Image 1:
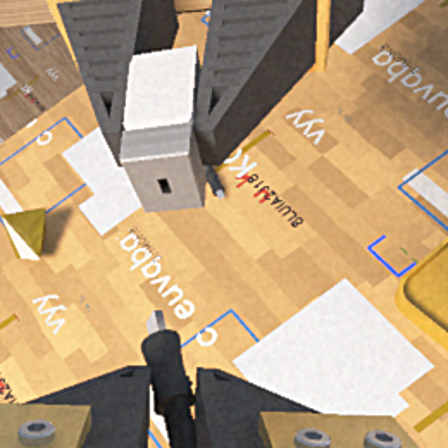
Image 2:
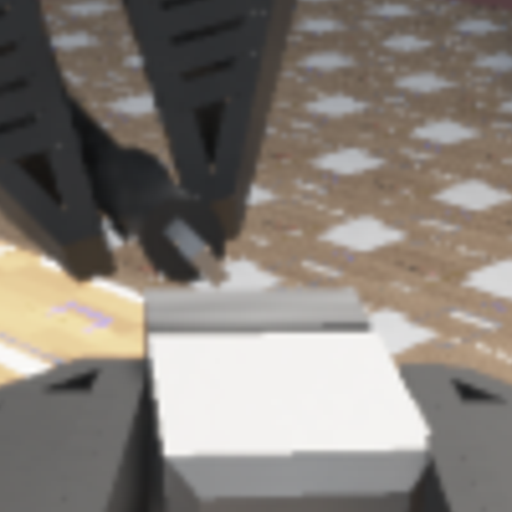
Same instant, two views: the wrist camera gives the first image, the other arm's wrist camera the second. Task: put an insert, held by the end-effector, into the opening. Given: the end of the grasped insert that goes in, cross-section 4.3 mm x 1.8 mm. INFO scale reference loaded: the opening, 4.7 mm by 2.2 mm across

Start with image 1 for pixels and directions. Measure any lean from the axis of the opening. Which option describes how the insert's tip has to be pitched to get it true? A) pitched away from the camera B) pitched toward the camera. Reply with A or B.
B
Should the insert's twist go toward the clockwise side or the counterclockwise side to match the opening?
counterclockwise
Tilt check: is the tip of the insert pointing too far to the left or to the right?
left
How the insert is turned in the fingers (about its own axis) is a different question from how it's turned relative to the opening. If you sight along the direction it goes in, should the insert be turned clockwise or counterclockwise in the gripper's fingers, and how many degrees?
Counterclockwise, 22 degrees
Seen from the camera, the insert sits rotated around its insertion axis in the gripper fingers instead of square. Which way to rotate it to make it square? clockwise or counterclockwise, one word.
counterclockwise
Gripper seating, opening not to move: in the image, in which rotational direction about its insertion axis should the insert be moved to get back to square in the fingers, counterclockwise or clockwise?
Counterclockwise
